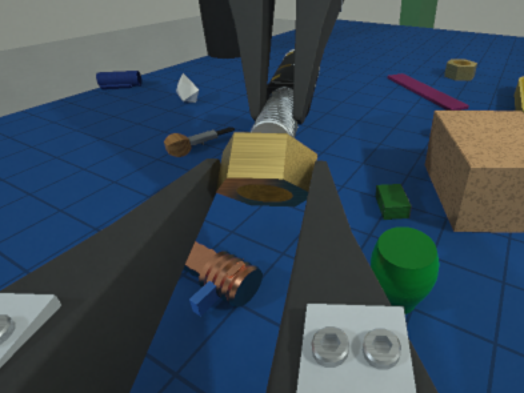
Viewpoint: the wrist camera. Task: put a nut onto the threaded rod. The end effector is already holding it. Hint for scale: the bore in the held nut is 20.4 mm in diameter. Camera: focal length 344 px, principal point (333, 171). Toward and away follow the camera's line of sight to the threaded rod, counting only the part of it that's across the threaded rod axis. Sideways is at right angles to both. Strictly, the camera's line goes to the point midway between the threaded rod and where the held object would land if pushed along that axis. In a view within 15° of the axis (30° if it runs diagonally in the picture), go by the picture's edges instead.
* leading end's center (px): (269, 152)
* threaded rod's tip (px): (270, 140)
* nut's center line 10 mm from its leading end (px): (267, 176)
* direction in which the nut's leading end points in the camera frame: [0.04, -0.92, 0.38]
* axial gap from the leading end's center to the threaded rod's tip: 21 mm
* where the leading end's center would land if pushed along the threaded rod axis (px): (279, 129)
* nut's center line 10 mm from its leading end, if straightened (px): (264, 165)
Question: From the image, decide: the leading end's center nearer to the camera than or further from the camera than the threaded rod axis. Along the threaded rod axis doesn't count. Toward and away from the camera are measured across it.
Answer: nearer
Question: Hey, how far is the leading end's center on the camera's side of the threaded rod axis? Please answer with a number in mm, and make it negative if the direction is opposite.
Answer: +7
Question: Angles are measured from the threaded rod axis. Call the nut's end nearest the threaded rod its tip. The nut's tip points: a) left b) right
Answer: a
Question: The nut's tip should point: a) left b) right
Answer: b
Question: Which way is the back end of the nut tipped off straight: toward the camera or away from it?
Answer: The back end is tipped away from the camera.
